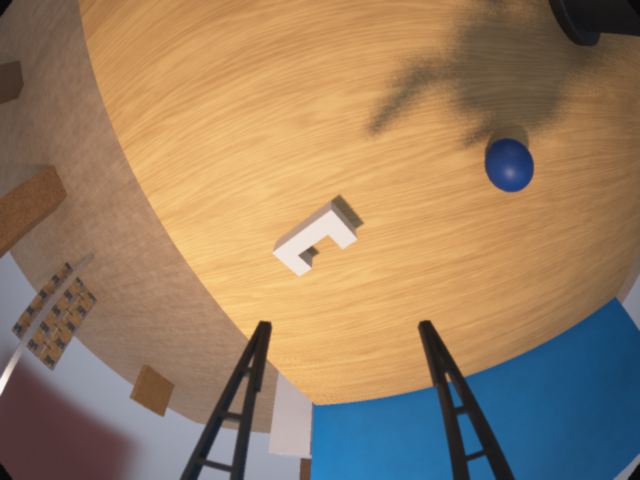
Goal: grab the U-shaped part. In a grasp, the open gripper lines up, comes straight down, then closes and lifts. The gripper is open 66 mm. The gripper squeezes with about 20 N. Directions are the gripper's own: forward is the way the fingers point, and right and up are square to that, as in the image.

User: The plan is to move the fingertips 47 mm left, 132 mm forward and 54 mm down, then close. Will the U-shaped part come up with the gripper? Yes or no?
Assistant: Yes

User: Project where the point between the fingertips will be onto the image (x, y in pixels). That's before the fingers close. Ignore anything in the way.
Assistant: (287, 249)
